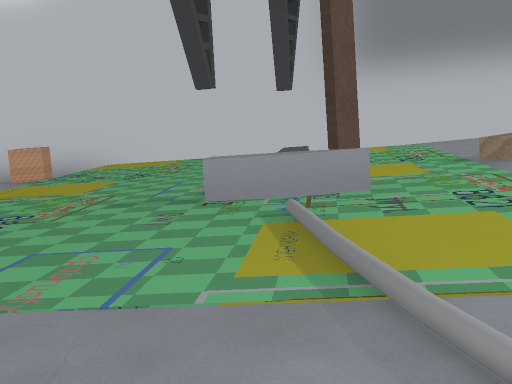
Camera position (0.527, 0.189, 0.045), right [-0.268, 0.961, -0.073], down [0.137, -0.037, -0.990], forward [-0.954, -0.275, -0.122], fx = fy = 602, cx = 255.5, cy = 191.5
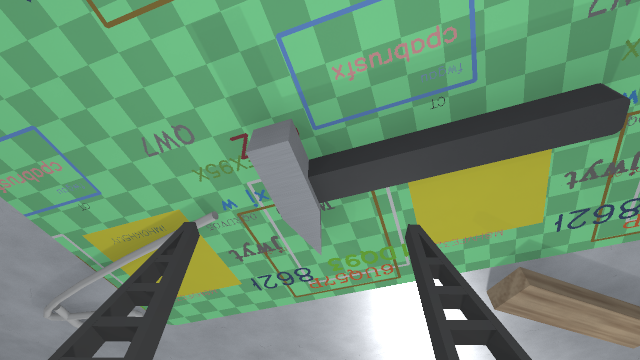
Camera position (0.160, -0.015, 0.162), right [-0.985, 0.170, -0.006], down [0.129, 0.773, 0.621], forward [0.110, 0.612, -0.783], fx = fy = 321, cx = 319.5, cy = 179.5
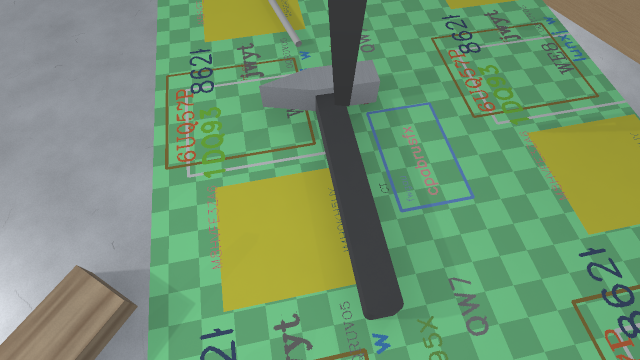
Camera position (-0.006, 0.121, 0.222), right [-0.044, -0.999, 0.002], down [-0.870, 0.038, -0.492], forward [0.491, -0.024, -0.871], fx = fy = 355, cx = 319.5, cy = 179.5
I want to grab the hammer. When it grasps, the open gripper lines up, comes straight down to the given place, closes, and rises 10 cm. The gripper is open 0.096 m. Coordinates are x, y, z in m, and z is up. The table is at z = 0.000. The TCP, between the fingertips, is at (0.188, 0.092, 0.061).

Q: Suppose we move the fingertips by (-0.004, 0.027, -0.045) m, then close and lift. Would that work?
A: Yes.
